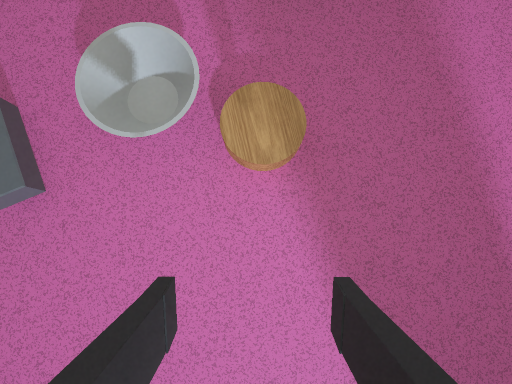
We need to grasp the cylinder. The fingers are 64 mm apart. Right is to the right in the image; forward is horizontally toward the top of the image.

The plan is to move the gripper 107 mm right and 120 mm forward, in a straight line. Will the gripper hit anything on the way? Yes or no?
No

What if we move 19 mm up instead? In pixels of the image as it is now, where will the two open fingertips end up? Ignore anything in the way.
[162, 314] and [345, 314]

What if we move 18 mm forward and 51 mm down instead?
[199, 253] and [308, 254]
